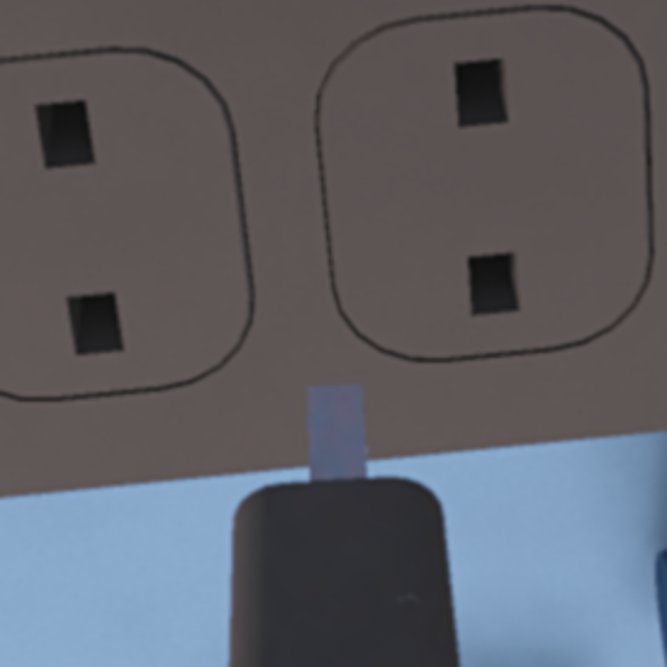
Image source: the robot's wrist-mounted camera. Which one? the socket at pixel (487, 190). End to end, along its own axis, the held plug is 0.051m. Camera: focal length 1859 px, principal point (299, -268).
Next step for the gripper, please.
Shift the held plug 16.5 mm right. Then push it straight in.
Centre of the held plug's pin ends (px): (344, 524)
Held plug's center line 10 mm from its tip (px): (349, 632)
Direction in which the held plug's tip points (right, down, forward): [-0.01, -0.39, 0.92]
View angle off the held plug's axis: 46°
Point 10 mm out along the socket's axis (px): (502, 254)
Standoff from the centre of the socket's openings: 39.8 mm
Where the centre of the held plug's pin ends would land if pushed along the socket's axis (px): (319, 215)
